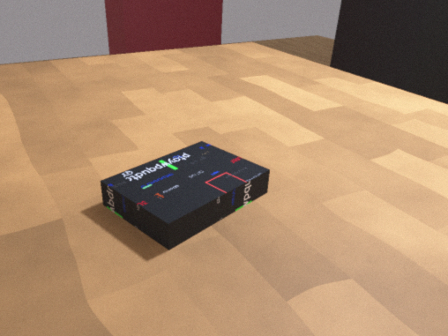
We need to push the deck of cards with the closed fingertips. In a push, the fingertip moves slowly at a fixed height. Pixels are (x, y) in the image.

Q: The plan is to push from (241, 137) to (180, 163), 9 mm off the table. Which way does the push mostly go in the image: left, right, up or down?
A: left

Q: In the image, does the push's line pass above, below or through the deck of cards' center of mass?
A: Above it

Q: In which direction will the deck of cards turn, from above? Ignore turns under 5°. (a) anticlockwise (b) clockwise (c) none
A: a
